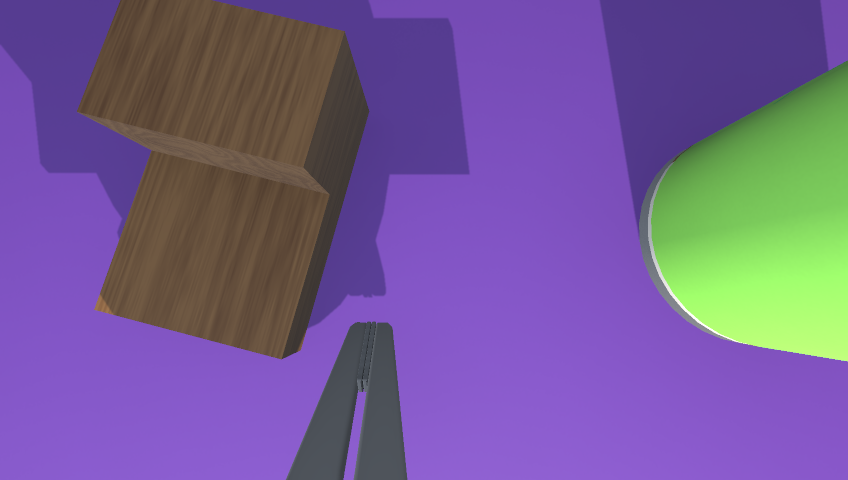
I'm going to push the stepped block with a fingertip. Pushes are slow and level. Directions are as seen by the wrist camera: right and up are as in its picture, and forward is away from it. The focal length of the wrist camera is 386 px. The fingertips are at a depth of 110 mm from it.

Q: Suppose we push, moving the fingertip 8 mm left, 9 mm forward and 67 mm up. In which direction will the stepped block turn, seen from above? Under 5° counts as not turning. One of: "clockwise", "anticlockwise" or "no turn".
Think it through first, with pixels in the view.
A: The push goes from (372, 327) to (351, 103).
In the view, it goes mostly up.
The center of mass is at (243, 164). Projected to the push's height, it's at (254, 171).
The push's line passes right of the center of mass.
Pushing up, right of the center of mass, turns it counterclockwise.
Answer: anticlockwise
